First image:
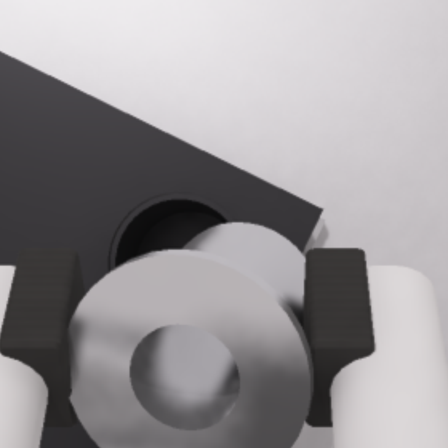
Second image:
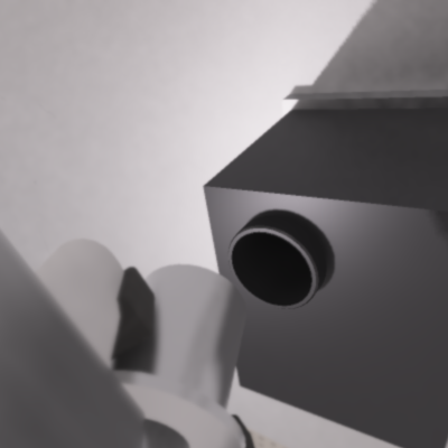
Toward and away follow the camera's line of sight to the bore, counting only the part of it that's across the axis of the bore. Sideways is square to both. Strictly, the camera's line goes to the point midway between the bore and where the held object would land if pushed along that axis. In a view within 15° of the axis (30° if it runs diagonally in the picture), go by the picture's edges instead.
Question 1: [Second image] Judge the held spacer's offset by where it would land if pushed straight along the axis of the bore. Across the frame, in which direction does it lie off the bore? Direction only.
left

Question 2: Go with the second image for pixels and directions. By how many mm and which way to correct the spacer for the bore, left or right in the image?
7 mm right

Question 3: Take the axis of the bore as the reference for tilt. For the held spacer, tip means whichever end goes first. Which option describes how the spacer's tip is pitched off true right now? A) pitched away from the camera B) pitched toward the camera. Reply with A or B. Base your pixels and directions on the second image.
A

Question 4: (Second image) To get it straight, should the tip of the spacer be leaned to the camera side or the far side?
Lean it 10.6° to the camera side.

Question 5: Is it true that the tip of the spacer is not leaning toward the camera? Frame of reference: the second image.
Yes

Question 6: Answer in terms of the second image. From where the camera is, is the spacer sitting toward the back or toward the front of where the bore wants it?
front

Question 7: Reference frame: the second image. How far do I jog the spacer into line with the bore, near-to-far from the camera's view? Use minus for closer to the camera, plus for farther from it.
+9 mm

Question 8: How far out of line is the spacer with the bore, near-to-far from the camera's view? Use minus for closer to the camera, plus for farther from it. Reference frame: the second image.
-9 mm

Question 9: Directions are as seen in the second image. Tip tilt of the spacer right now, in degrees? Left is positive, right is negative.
+18.6°

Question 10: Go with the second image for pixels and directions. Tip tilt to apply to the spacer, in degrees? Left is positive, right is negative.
-18.6°
